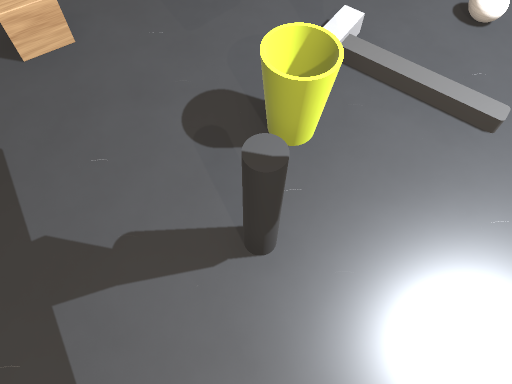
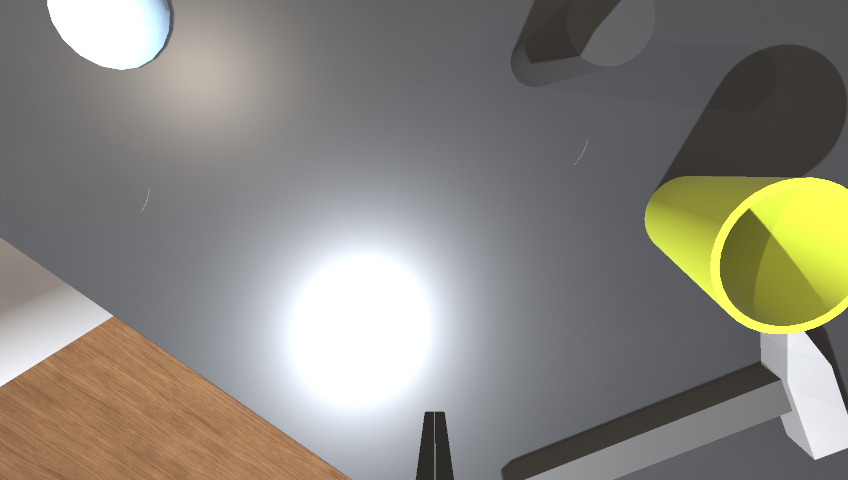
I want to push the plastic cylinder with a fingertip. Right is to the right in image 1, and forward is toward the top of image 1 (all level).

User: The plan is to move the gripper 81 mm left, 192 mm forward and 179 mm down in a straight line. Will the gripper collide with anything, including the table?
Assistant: Yes
